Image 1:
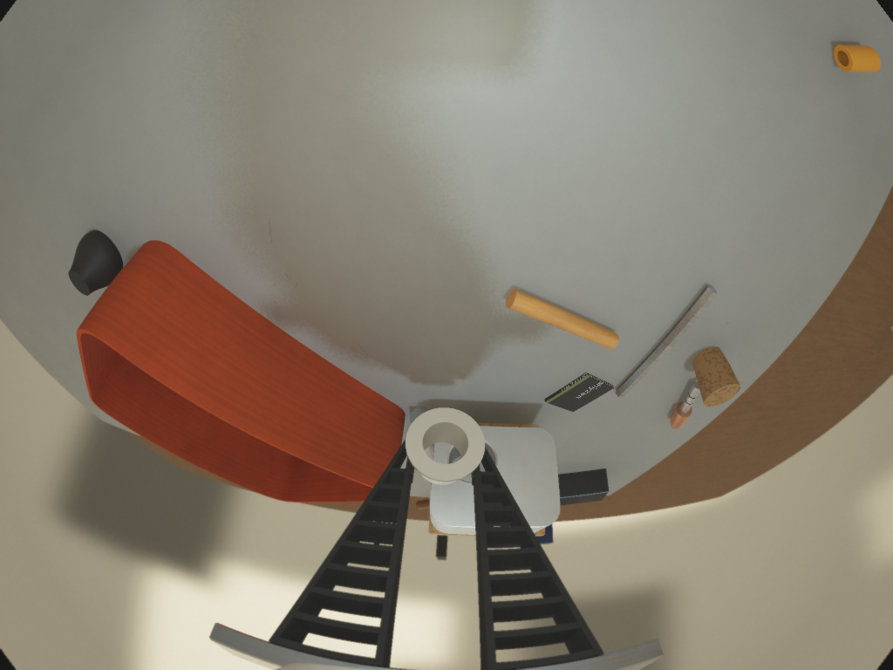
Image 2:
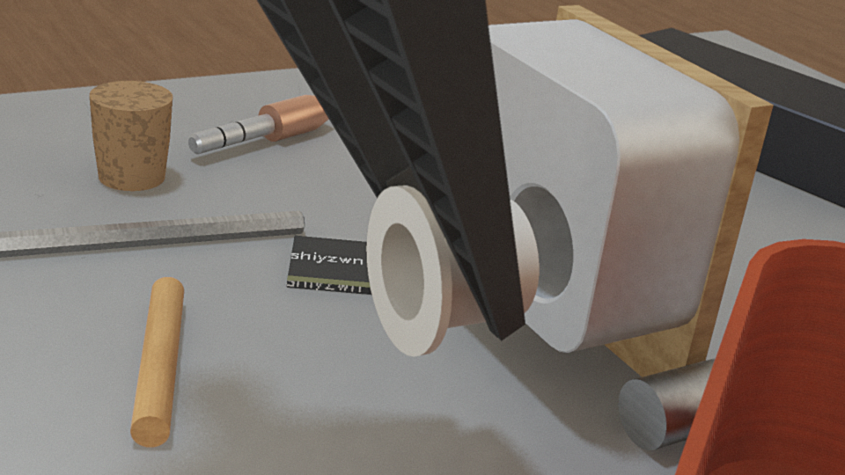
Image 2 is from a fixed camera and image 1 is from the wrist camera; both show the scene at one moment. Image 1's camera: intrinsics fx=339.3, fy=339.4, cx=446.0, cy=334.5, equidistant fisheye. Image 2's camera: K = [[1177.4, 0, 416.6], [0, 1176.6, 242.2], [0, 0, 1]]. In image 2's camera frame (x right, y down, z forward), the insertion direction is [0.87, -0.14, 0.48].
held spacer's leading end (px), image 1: [441, 460]
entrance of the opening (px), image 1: [472, 459]
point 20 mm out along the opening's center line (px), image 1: [476, 445]
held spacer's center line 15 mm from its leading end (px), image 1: [444, 448]
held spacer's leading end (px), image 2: [506, 257]
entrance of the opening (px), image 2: [536, 243]
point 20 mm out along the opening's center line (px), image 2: [455, 257]
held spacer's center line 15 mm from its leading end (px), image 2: [436, 266]
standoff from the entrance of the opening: 18.9 mm
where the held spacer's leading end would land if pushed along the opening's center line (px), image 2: [585, 242]
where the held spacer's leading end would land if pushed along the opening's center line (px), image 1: [441, 472]

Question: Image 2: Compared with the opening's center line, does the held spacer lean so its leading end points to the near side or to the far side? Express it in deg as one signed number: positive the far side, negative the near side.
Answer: -3

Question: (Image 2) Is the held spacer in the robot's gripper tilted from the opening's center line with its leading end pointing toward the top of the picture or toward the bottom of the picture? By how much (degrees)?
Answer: 2° down

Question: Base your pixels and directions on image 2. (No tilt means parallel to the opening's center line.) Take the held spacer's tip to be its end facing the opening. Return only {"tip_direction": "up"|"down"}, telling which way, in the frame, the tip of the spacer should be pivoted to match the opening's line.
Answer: {"tip_direction": "up"}

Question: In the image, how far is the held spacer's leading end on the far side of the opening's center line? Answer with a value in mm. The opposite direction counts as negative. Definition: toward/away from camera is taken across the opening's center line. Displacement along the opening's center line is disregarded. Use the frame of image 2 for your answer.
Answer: -17.1

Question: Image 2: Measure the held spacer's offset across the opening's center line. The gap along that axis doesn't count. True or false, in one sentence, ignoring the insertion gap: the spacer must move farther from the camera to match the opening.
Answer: True, it must move farther from the camera.
